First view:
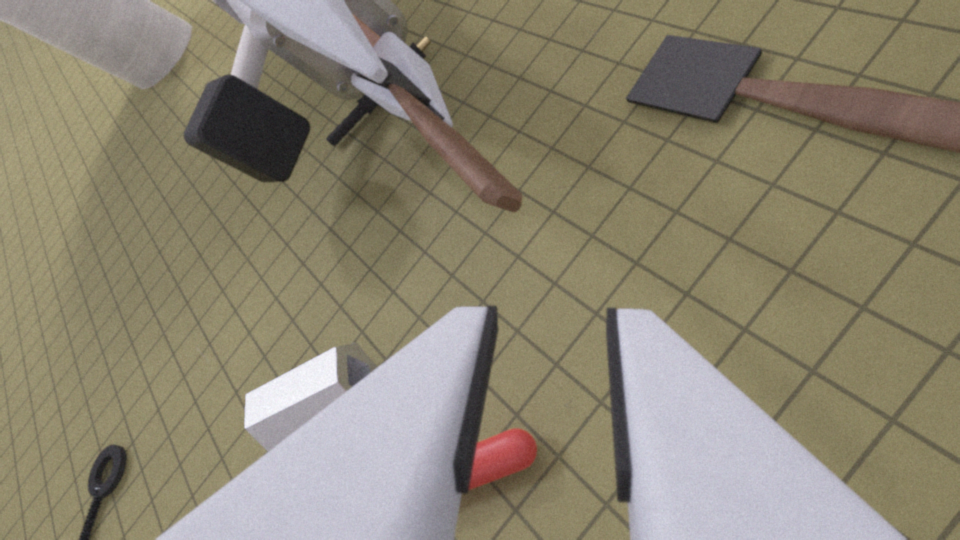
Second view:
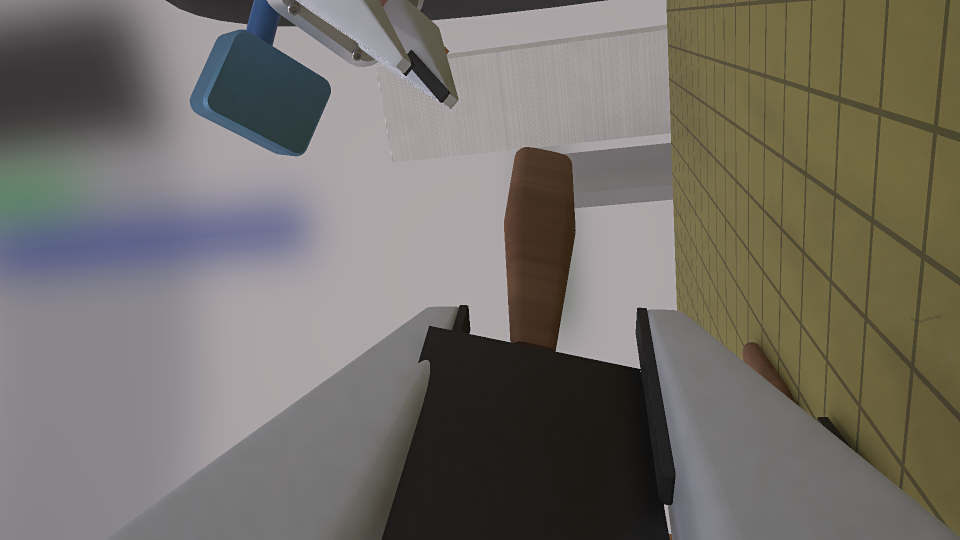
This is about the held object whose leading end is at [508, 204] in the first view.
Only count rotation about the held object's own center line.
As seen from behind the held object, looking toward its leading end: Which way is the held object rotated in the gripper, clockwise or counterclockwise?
clockwise
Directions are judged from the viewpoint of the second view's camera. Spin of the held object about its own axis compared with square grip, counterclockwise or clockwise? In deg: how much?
clockwise, 13.6°
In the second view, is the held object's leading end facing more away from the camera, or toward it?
away
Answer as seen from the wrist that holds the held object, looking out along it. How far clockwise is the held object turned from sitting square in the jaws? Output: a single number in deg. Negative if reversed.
13.6
